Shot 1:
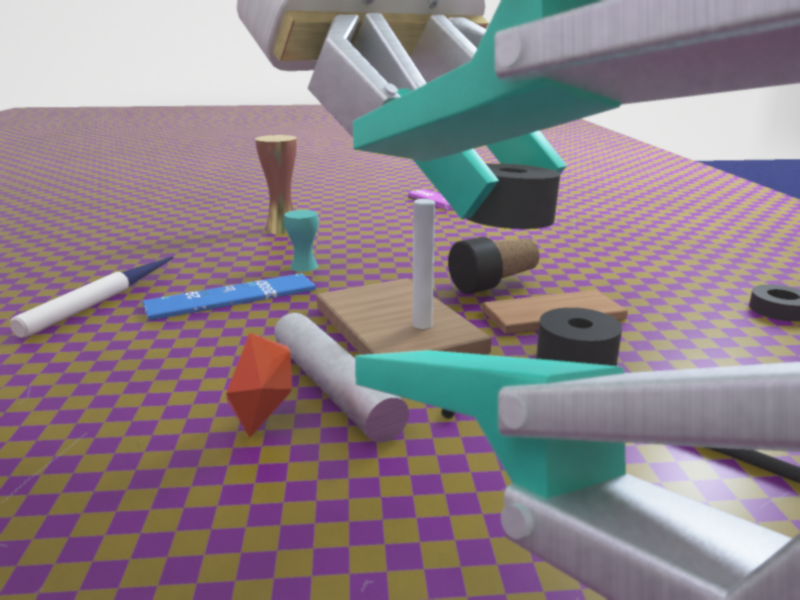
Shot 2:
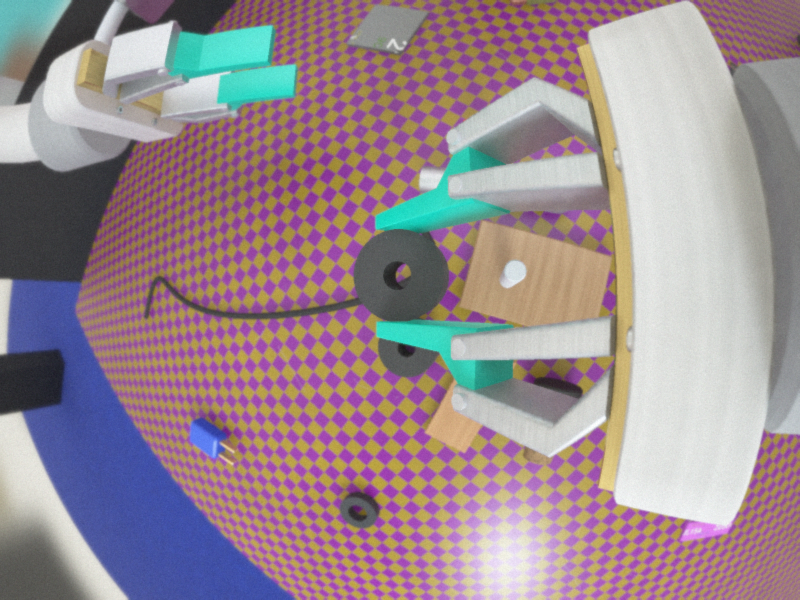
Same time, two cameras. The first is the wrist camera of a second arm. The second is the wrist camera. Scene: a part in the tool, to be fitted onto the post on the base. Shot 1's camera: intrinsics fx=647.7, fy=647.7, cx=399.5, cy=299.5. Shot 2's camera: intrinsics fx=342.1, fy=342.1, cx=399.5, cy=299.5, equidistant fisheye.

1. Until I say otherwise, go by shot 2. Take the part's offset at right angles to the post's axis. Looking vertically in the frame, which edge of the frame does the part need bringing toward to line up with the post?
The top edge
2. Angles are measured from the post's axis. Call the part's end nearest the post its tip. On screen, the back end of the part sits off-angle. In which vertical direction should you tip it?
Up
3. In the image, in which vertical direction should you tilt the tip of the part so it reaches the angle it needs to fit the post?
Down
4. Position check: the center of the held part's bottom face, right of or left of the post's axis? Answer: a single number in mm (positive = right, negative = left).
-44
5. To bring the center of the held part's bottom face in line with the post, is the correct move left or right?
right
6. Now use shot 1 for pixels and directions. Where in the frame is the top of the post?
[424, 201]
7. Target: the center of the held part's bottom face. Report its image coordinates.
[507, 218]
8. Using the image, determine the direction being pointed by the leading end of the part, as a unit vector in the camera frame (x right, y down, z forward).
[-0.05, 0.94, 0.34]
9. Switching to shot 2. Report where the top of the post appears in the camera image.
[515, 270]
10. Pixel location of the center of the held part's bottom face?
[408, 275]
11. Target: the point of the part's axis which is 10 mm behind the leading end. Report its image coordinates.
[402, 275]
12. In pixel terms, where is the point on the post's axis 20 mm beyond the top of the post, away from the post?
[520, 265]
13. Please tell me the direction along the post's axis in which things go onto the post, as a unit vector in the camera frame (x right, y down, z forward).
[0.25, 0.01, 0.97]
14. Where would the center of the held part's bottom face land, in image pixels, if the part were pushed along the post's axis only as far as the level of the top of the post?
[408, 276]
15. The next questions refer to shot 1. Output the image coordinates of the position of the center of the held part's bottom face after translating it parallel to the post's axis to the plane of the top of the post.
[507, 221]
